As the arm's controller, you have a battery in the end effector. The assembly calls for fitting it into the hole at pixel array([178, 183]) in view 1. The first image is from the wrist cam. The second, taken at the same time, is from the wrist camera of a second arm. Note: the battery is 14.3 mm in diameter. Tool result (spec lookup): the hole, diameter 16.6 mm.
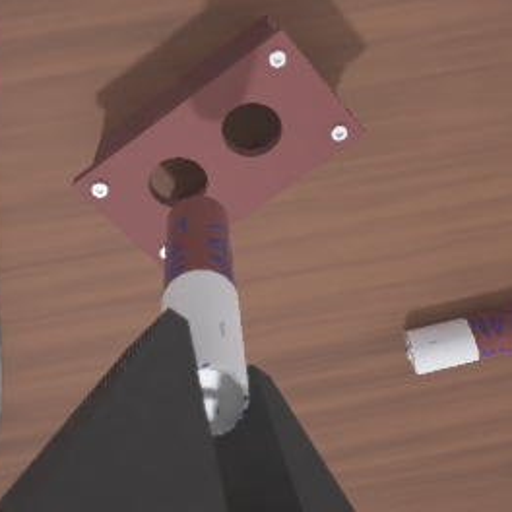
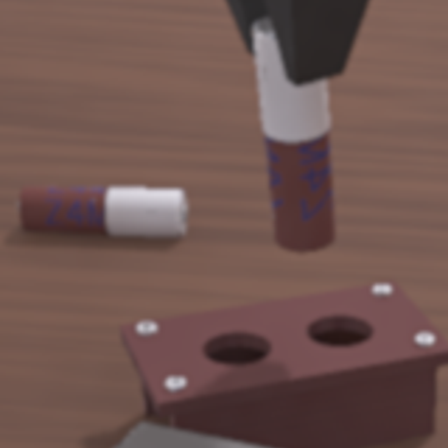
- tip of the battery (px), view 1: [197, 222]
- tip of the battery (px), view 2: [305, 238]
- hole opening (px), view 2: [339, 330]
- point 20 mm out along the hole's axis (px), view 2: [339, 255]
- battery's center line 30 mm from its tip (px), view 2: [295, 115]
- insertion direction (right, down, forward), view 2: [-0.02, 0.83, 0.56]
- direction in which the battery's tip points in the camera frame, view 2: [0.04, 0.78, 0.63]
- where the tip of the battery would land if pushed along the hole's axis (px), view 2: [307, 340]
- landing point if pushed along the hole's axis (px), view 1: [198, 160]
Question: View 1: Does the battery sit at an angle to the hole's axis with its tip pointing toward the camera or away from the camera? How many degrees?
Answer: away, 6°
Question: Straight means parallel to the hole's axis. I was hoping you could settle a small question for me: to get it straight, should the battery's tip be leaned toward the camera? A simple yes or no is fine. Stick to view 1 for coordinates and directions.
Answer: Yes
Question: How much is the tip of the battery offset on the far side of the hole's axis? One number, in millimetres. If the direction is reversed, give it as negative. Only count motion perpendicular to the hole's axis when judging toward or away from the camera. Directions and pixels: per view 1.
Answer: -7.4
